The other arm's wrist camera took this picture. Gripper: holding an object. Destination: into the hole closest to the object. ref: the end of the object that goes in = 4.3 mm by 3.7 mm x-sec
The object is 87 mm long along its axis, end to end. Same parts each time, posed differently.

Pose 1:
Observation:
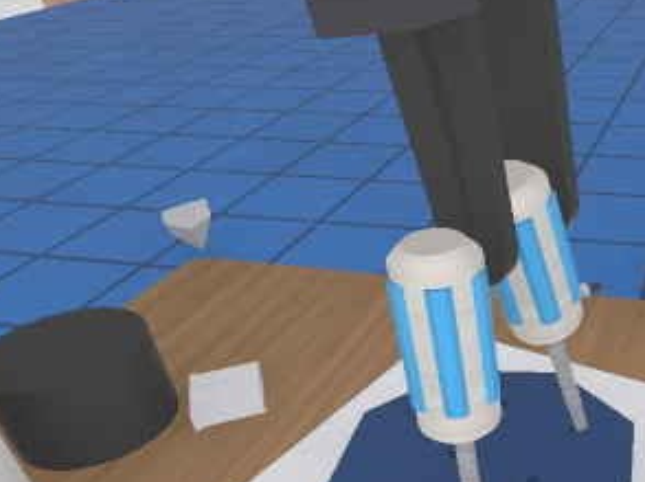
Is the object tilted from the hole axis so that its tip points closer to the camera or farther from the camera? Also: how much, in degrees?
15° farther

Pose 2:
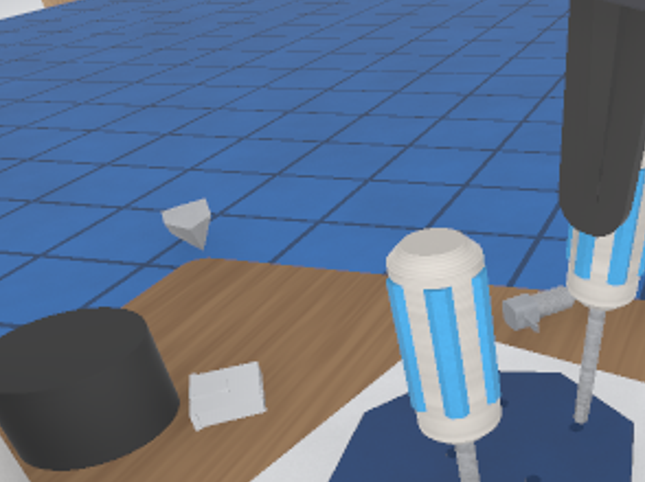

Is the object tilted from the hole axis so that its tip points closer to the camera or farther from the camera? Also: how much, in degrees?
4° farther

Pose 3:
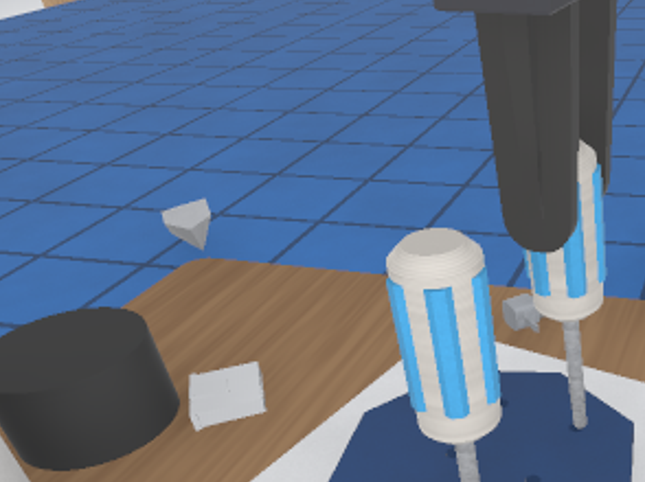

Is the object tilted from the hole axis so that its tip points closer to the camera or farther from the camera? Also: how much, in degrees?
7° farther

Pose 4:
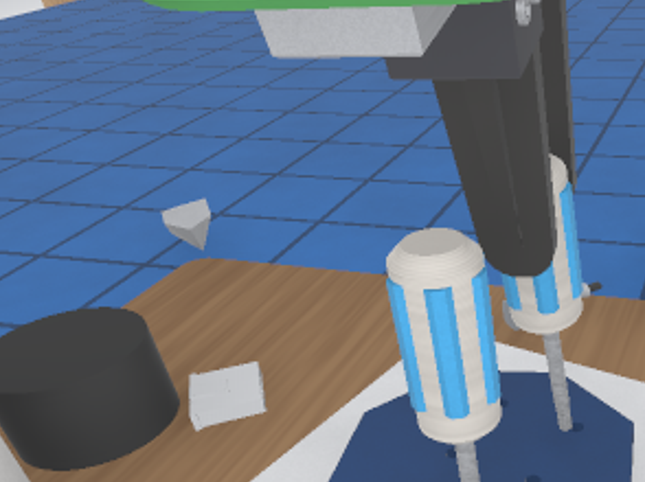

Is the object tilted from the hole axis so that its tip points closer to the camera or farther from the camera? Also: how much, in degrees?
11° farther
